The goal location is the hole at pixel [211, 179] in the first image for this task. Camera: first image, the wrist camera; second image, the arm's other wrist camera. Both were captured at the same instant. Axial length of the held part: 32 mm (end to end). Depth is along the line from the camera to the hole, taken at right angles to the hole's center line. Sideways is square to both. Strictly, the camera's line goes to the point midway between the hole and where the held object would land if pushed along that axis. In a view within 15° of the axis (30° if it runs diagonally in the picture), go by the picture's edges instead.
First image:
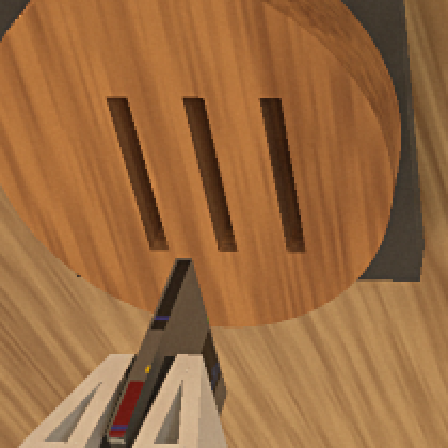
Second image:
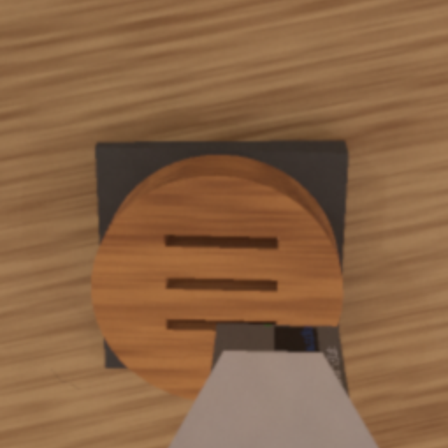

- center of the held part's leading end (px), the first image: (203, 328)
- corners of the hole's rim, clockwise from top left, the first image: (182, 97), (203, 97), (237, 251), (218, 251)
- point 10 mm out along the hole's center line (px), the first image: (195, 220)
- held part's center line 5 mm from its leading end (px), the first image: (195, 352)
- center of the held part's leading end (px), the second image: (277, 328)
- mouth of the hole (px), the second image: (221, 284)
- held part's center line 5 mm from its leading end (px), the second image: (277, 343)
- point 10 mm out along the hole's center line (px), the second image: (218, 308)
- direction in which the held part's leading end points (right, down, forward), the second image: [0.00, -0.29, 0.96]
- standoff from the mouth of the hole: 17.7 mm
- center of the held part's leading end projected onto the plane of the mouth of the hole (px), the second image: (277, 285)
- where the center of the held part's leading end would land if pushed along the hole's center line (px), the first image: (229, 251)

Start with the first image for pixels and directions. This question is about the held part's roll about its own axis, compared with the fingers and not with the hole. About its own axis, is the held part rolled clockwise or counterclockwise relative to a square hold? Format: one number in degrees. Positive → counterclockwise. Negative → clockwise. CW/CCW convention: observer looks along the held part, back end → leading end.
0.0

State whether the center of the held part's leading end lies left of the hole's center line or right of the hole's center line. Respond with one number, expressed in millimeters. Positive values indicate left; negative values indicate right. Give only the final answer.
-5.7

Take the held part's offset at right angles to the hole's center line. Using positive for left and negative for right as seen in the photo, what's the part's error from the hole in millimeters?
-5.7 mm

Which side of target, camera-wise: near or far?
Far.

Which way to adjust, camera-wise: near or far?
Near.
